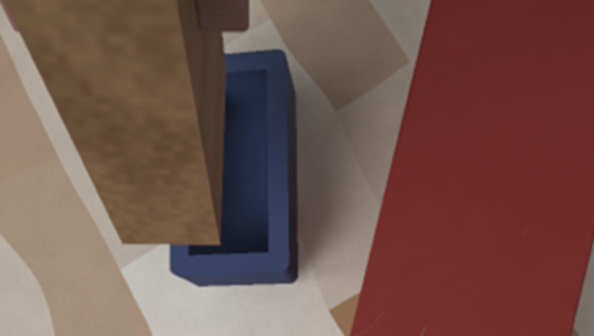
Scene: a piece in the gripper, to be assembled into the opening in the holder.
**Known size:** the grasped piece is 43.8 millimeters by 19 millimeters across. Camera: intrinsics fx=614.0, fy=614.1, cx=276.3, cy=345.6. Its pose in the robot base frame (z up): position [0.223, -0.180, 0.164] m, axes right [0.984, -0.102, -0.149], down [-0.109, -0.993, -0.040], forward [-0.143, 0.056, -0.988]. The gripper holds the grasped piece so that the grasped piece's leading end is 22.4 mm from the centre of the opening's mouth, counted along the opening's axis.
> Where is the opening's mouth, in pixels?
[227, 162]
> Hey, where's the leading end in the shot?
[177, 153]
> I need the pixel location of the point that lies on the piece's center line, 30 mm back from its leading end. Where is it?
[149, 37]
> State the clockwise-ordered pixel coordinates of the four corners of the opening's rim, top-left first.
[187, 75], [267, 69], [268, 252], [187, 255]
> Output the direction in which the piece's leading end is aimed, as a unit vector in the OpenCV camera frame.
[0.00, 0.33, 0.94]
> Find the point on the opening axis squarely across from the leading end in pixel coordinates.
[202, 126]
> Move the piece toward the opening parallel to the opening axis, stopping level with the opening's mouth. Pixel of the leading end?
[206, 185]
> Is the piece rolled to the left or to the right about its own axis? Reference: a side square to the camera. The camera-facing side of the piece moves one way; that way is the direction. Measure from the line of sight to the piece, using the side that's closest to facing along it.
left
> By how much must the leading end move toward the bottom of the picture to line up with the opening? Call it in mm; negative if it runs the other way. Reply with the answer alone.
-5.4
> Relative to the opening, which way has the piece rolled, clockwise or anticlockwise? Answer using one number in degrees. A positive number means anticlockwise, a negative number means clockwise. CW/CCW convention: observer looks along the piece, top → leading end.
1
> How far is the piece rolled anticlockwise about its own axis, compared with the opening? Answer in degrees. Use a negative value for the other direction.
1
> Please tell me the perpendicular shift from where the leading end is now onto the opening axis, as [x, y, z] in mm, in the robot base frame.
[5.8, 4.8, 0.0]
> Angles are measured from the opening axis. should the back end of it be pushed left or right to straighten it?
left
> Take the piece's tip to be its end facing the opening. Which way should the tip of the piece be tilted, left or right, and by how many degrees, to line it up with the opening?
Right, 8 degrees
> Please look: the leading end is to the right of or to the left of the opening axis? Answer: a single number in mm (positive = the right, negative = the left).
-5.3
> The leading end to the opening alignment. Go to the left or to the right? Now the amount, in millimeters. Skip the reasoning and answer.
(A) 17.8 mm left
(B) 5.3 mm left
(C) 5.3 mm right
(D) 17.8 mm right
C
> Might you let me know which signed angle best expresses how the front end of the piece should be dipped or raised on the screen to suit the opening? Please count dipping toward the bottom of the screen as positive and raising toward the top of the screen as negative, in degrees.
-17°
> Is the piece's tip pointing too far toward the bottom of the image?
Yes
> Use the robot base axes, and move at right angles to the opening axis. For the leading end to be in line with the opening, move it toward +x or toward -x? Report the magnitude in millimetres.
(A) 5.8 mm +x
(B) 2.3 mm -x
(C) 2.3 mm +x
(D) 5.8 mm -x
A
